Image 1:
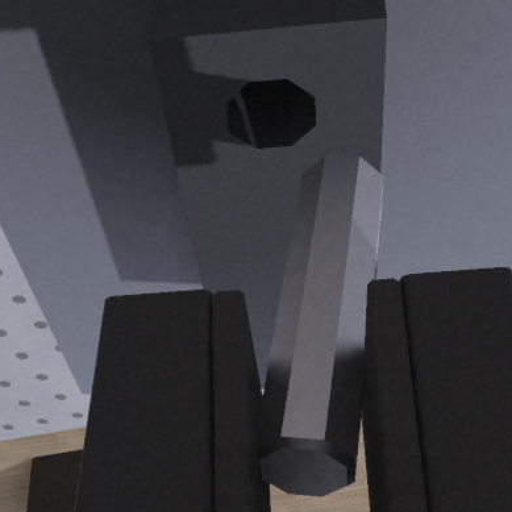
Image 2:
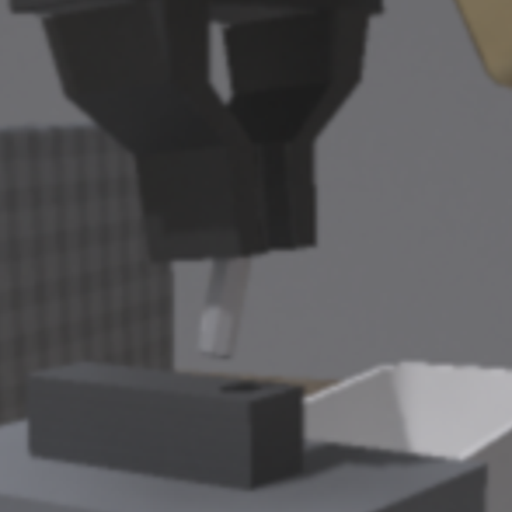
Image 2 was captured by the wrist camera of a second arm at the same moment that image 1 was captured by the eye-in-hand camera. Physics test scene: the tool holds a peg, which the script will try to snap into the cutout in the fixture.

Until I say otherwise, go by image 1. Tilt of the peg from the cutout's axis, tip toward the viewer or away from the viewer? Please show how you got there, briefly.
If it were straight, the peg would be seen about 47° from end-on
It's seen about 41° from end-on
Its rear end leans 47 - 41 = 6° toward the viewer, so its tip points away from the viewer
So: away
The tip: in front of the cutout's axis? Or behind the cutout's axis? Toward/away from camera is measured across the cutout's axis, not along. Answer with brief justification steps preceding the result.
Image 1: tip at [343, 183], cutout at [271, 115]
Image 2: tip at [214, 355], cutout at [239, 388]
Let g be the gap along the axis, d the offset away from image 1's camera, and s the offset to the right in image 1
s ≈ 6.3 mm
In image 1 it looks 6.5 mm out along the axis: 0.68 g + 0.73 d - 0.04 s = 6.5
In image 2 it looks 6.9 mm out along the axis: 0.98 g + 0.1 d - 0.15 s = 6.9
Solving: g = 7.8 mm, d = 2.0 mm
So: behind
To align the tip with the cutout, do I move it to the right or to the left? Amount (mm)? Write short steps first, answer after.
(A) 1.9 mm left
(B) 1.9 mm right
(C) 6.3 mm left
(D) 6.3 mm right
Tip at [343, 183], cutout at [271, 115]
Gap along the axis ≈ 7.8 mm
Pushed straight in, it lands at [337, 123]
Its miss has a component of 65.2 px to the right
Scale that way ≈ 10.37 px/mm
Offset = 65.2 / 10.37 = 6.3 mm
So: C
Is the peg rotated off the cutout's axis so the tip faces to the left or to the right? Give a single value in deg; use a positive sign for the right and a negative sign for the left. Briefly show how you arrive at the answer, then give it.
Tip at [343, 183]
30 mm back along its center line: [306, 451]
If it were straight, that would be at [372, 475]
The difference has a component of 63.9 px to the left
At about 13.28 px/mm, that's 63.9 / 13.28 = 4.8 mm
Its rear end leans asin(4.8 / 30) = 9° that way, so its tip points to the right
So: 9
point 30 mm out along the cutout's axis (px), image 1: [284, 382]
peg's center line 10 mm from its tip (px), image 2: [223, 307]
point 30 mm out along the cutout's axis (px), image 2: [238, 244]
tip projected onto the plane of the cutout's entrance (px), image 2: [215, 392]
